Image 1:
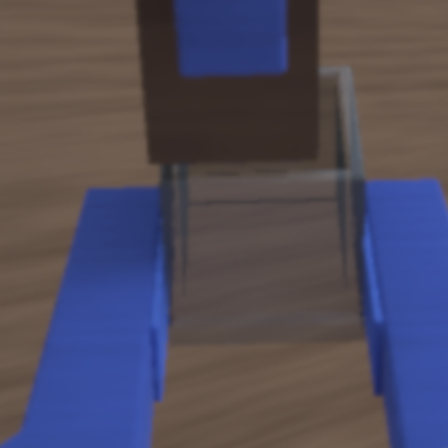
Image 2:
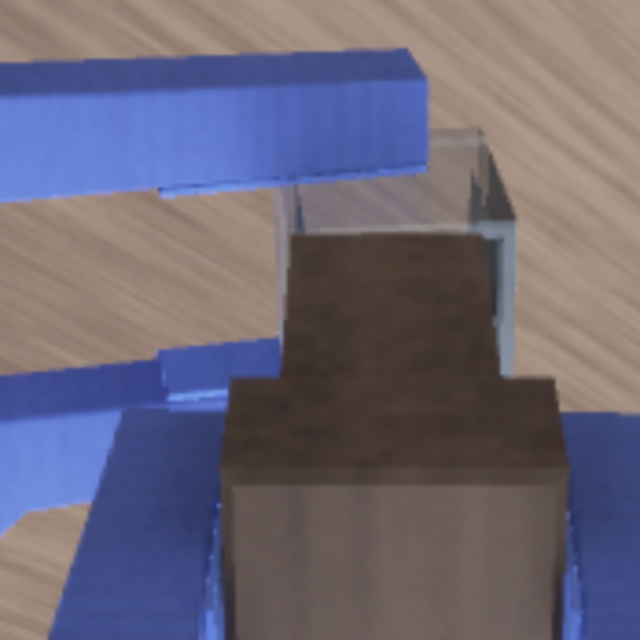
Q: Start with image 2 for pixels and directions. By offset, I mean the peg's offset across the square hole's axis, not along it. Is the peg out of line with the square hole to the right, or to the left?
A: left

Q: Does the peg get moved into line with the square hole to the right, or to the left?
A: right

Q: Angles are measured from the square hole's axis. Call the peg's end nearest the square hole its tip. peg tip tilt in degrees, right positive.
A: 6

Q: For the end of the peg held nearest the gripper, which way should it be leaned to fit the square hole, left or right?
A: right

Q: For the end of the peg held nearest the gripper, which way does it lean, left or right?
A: left

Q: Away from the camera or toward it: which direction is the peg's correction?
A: Away from the camera.

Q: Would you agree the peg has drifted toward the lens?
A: Yes
